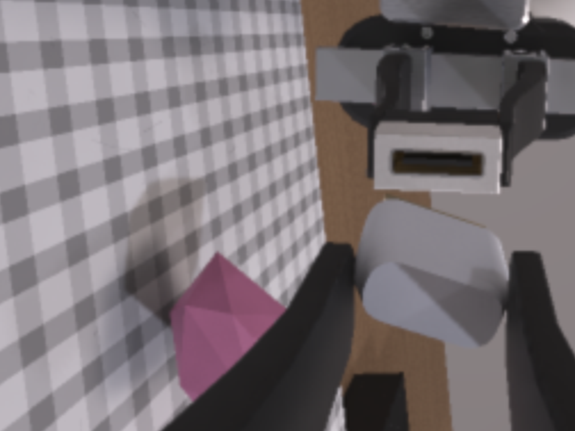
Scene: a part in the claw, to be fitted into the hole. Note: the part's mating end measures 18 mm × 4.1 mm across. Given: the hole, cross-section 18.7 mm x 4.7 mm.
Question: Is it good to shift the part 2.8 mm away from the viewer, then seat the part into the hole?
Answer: Not yet. That move goes the wrong way. Swing the part's back end 3° to the left, pivoting on its leading end. Twist it 18° anticlockwise, as seen from its back end. Shift the part 2.8 mm toward the viewer. Then slide it straight in.
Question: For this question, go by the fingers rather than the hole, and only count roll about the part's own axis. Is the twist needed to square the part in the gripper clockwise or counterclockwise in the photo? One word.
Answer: counterclockwise
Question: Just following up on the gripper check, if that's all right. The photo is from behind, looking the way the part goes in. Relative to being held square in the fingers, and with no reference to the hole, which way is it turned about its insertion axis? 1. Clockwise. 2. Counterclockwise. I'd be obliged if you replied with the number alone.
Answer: 1
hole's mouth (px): (437,163)
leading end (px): (432,220)
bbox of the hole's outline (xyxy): [391, 150, 483, 176]
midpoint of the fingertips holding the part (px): (431,296)
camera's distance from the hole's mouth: 12.7 cm
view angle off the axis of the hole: 17°
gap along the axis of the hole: 23.2 mm
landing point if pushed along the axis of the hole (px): (437,176)
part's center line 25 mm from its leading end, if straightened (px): (424,295)
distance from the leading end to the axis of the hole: 2.8 mm
